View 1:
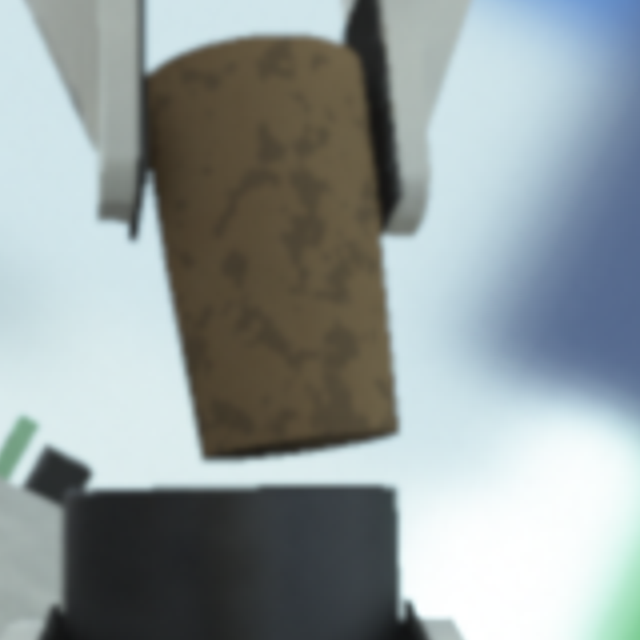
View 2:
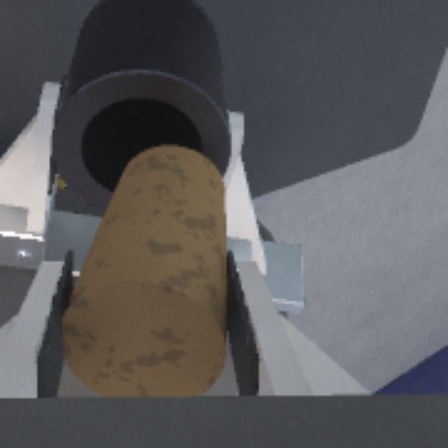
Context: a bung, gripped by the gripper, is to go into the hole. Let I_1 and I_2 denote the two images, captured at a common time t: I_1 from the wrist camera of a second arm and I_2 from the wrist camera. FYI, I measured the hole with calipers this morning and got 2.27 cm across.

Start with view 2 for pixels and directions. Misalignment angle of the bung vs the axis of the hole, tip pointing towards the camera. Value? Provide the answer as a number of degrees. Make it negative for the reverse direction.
-3

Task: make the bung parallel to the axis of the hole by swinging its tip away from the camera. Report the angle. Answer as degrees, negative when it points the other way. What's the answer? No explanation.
-3

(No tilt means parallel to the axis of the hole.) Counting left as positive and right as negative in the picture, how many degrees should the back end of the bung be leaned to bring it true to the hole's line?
-6°

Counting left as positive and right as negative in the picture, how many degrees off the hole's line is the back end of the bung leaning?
6°

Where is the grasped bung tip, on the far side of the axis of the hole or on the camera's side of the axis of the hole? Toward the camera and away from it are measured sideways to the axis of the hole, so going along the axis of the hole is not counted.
Far side

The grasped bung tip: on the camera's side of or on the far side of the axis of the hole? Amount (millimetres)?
Far side, 6 mm
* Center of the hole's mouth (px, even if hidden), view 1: (231, 488)
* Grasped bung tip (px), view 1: (300, 447)
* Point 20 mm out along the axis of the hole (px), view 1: (228, 295)
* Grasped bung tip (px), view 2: (172, 191)
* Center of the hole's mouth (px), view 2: (141, 150)
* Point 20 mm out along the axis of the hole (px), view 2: (136, 220)
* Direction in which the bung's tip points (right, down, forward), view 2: [0.10, -0.42, 0.90]
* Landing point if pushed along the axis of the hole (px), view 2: (172, 178)
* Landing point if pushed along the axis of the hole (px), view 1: (301, 486)

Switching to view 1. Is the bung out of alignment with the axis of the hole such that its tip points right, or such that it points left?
Right

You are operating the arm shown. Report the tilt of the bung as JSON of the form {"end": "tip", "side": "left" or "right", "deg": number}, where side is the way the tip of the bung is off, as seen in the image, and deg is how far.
{"end": "tip", "side": "right", "deg": 7}
